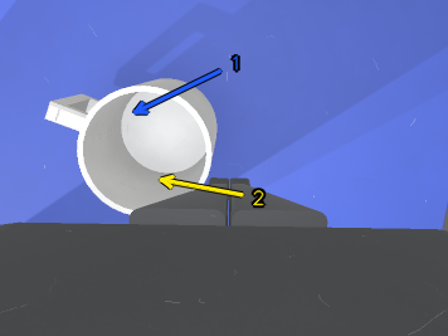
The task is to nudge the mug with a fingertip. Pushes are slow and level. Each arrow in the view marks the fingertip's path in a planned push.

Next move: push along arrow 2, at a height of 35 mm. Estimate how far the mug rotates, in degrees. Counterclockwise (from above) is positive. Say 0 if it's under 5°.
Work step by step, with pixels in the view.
The push goes from (241, 194) to (161, 179).
In the view, it goes mostly left.
The center of mass is at (152, 133).
The push's line passes below the center of mass.
Pushing left, below the center of mass, turns it clockwise.
Answer: -33
